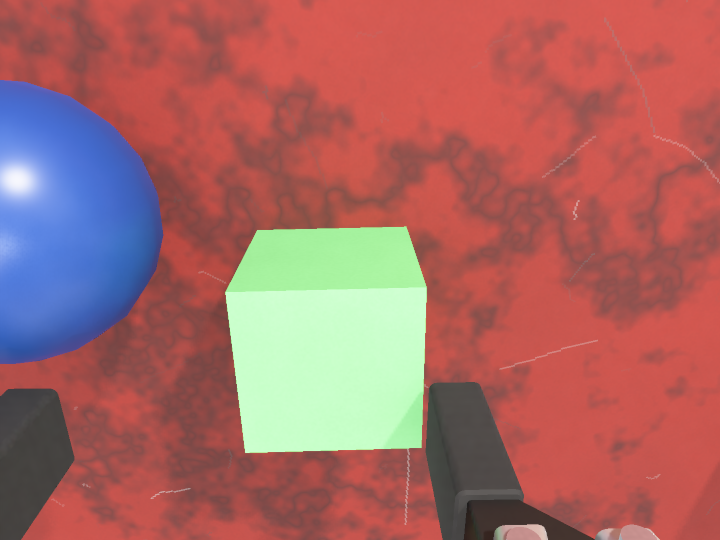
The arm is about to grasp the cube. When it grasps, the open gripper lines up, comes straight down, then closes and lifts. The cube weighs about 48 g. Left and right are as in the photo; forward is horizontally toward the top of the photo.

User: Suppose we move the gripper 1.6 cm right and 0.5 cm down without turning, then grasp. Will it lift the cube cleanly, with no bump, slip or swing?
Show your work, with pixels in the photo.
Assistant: Open fingertips: (155, 407) and (497, 402)
Their height above the table: 3.4 cm
Way in: clear.
The fingers overlap it by 0.3 cm from their tips.
Width at the pads: 3.7 cm
Once gripped, the pads press on it head-on.
Weight: about 48 g
Center of mass: (332, 330), 0.9 cm horizontally from the middle of where it's gripped
The pads can hold that.
Answer: Yes.
